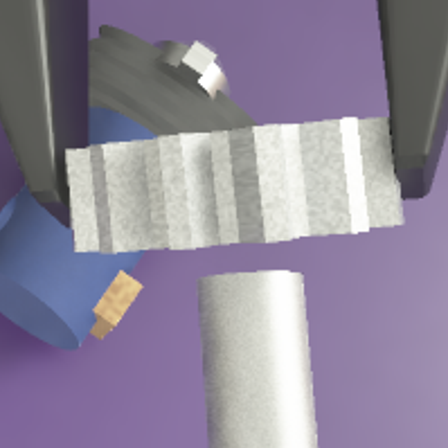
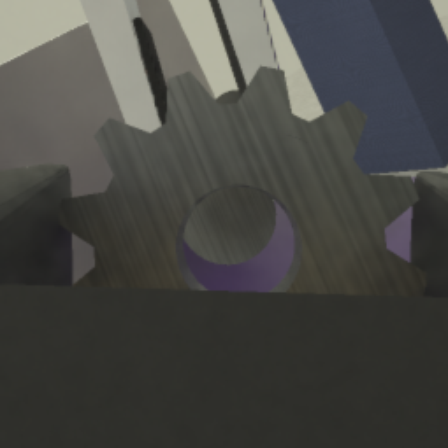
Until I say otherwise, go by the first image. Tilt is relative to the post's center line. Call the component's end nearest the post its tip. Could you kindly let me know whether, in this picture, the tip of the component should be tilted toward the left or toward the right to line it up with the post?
The tip should be tilted toward the left.
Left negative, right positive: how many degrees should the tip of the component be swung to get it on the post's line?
-1.5°
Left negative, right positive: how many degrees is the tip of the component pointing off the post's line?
1.5°
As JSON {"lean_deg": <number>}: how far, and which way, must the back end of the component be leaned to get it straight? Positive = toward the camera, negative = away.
{"lean_deg": -10.2}
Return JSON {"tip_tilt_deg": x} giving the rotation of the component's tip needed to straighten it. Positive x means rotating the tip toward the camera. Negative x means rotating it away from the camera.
{"tip_tilt_deg": 10.2}
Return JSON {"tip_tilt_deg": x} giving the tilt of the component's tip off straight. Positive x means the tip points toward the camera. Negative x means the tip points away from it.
{"tip_tilt_deg": -10.2}
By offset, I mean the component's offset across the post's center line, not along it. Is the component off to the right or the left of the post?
It's off to the left.
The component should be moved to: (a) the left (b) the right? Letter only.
b
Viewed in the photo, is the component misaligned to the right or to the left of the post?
Left
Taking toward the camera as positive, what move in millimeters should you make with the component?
2.4 mm
